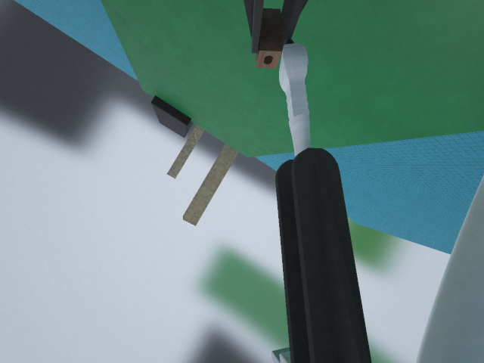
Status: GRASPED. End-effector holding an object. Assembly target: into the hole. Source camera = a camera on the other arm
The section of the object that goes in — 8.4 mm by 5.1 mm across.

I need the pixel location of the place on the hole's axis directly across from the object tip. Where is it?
(268, 63)
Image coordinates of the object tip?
(289, 42)
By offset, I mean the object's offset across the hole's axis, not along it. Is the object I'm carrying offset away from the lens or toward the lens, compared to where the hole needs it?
It's offset toward the lens.
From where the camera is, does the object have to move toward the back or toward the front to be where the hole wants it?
back
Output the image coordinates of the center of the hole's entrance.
(268, 60)
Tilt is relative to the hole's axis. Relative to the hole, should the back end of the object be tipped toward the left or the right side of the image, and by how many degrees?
Toward the left side, 4.4 degrees
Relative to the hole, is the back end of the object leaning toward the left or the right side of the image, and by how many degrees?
Toward the right side, 4.4 degrees
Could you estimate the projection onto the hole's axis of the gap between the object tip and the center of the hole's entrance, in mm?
2.0
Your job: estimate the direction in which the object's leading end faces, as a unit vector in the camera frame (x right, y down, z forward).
[-0.07, -0.98, 0.17]
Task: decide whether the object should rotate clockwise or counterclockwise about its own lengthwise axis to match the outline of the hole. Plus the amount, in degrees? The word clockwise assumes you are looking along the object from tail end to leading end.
Unclear from this view: probably between 11.0° clockwise and 17.0° counterclockwise. I'd look again from closer, or from another side.
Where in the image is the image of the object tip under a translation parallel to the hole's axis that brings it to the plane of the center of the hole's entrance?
(289, 39)
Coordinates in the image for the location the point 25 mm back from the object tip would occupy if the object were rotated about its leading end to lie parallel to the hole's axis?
(290, 83)
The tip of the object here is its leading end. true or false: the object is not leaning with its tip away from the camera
false
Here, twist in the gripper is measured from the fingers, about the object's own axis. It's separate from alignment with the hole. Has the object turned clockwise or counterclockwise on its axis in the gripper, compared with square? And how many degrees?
Unclear from this view: probably between 12.0° counterclockwise and 41.0° counterclockwise. A closer look or another angle would help.
